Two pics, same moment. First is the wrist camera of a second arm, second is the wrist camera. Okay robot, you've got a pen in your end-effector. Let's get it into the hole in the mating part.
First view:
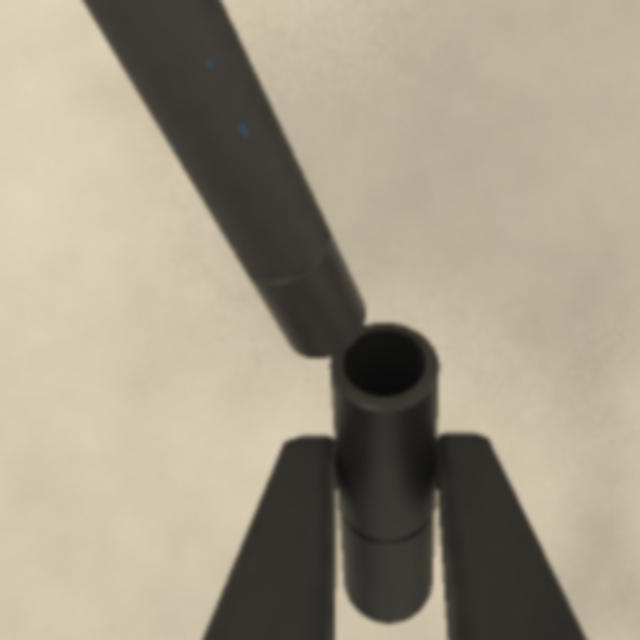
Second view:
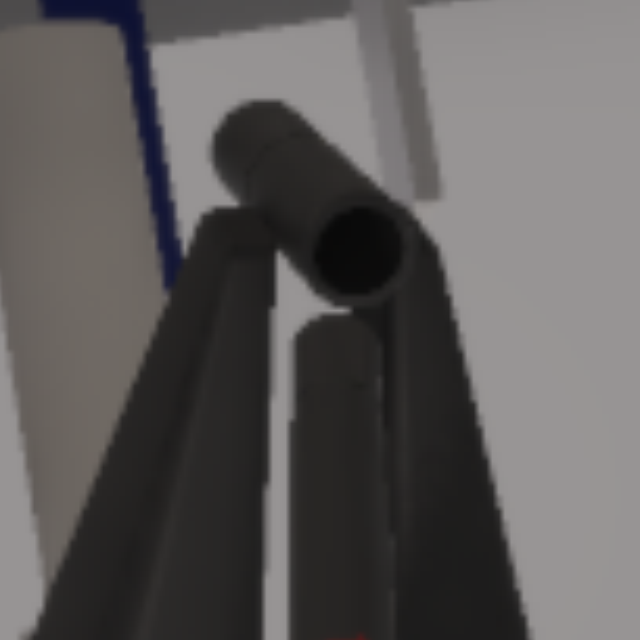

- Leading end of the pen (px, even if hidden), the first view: (328, 325)
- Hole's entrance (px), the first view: (384, 362)
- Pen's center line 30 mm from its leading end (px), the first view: (218, 120)
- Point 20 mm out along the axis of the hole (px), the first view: (381, 227)
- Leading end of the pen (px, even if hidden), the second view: (335, 346)
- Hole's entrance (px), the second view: (359, 251)
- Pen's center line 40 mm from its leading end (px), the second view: (340, 582)
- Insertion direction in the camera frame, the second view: [-0.27, -0.38, 0.88]
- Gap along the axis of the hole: 12 mm
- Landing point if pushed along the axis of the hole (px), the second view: (303, 307)
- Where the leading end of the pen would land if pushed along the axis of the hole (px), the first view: (333, 406)

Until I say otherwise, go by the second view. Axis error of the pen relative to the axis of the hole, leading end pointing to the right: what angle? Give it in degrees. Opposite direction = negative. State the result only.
14

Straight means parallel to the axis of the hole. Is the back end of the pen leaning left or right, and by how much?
Left, 14°

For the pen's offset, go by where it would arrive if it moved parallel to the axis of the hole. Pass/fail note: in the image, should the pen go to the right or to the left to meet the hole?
To the right

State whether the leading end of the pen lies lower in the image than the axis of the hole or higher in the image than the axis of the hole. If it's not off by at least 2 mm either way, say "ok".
Lower

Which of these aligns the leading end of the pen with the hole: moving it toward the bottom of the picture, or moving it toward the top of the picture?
Up

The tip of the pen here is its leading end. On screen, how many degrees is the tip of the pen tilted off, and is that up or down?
9°, up

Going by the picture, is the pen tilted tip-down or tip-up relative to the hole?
tip-up
